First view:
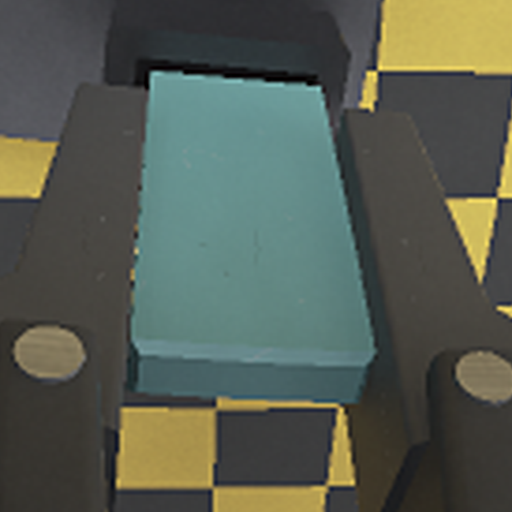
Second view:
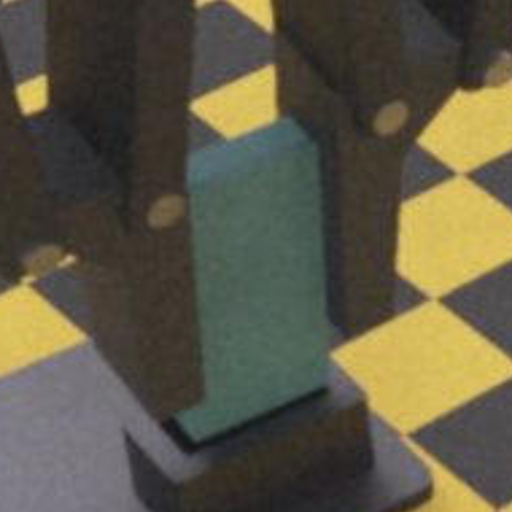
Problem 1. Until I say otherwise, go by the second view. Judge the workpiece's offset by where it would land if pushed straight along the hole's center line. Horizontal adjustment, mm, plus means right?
-1 mm
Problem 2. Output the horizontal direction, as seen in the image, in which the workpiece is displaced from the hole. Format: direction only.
right
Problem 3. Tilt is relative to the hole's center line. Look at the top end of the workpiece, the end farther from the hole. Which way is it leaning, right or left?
Right
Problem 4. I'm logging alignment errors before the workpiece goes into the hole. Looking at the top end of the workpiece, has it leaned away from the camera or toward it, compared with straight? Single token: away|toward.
toward
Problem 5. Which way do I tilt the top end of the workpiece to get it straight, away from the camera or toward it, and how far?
Away from the camera, 6 degrees
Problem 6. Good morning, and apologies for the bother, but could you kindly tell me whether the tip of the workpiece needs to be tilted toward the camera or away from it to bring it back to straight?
Toward
